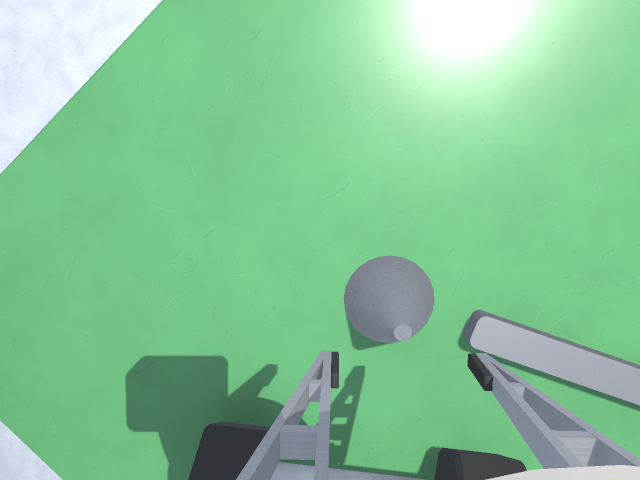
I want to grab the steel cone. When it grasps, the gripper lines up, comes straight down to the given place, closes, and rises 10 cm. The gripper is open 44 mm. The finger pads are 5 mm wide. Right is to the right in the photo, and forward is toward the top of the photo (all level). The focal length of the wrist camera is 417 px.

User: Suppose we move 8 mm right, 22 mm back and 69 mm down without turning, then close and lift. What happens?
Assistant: It slips out as the fingers close.
